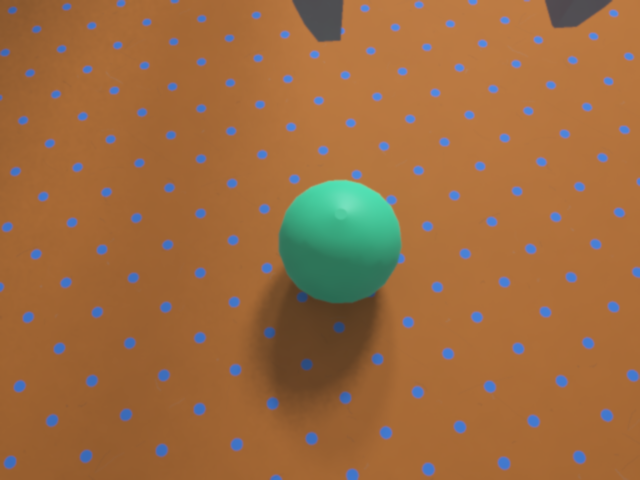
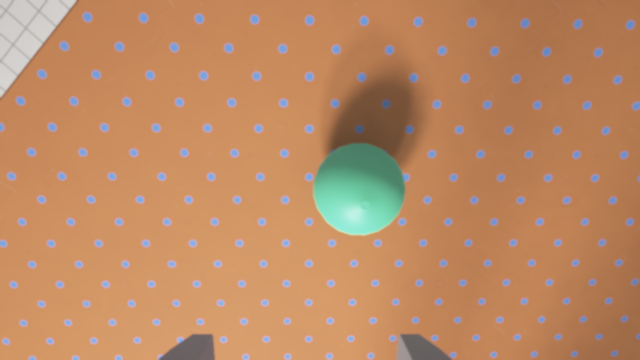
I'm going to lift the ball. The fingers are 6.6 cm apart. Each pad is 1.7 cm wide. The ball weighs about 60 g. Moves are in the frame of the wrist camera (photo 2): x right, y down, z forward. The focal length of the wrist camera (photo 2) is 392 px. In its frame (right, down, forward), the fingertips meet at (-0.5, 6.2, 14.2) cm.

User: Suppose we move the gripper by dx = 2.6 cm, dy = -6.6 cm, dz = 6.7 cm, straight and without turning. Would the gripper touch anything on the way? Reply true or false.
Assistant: false
